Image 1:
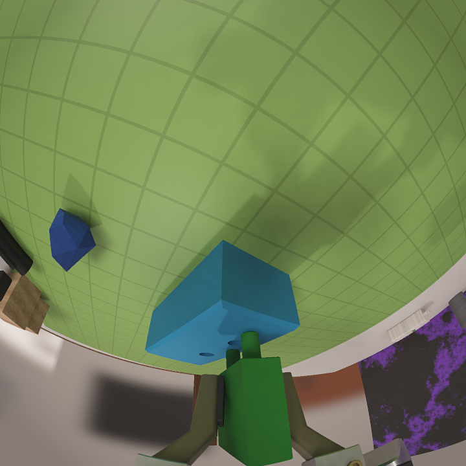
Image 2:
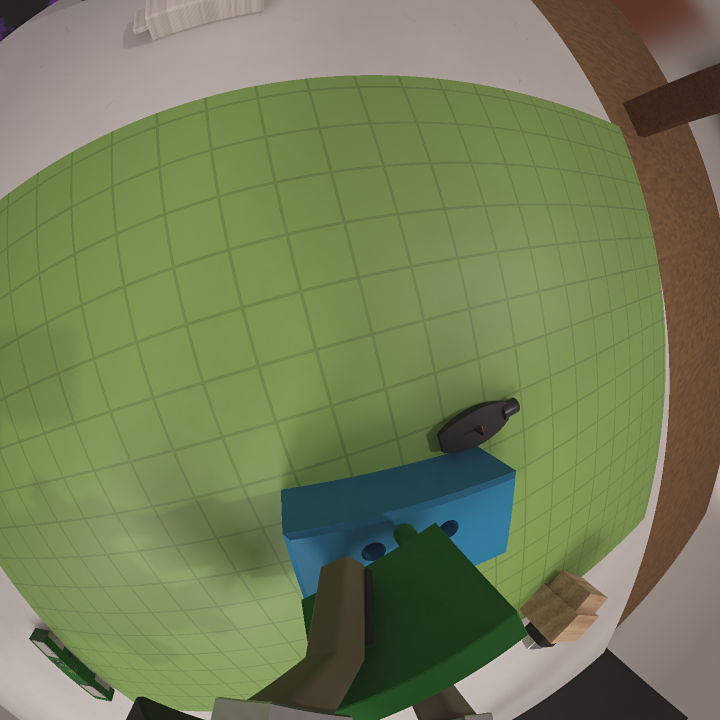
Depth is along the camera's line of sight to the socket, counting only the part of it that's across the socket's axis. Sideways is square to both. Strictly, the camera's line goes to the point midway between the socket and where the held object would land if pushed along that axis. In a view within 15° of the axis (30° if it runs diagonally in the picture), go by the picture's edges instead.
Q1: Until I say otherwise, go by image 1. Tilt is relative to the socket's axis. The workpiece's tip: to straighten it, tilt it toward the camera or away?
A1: Away, by 2°.
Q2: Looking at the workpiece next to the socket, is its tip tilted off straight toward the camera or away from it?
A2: Its tip is tilted off toward the camera.
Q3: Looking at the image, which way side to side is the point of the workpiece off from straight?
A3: Left
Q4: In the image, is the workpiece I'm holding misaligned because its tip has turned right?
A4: No
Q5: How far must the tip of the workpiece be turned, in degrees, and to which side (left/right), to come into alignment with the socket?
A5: 2 degrees, right
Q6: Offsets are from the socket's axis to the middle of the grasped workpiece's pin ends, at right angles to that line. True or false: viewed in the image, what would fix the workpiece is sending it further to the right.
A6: False
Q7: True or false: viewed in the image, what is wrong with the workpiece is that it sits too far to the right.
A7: True
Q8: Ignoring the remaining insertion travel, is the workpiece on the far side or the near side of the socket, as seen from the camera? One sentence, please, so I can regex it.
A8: It is on the near side.
